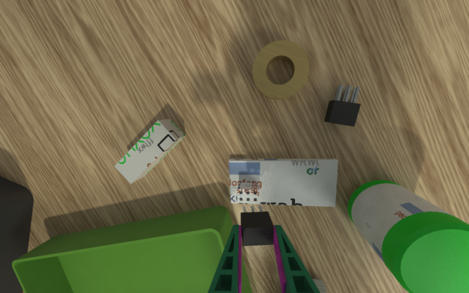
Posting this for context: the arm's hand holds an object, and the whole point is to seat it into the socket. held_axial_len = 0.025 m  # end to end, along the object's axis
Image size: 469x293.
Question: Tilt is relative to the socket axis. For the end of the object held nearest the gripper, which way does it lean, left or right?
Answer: right
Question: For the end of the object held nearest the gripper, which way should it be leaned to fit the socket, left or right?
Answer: left
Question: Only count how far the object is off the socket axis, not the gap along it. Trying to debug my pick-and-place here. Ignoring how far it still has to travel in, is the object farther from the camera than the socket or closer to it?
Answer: Farther
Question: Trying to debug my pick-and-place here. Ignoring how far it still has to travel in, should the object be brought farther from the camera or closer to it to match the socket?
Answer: Closer
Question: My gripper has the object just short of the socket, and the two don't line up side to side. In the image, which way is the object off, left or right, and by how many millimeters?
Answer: Right, 4 mm
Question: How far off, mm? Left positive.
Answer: -4 mm
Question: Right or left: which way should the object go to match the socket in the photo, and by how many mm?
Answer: Left, 4 mm
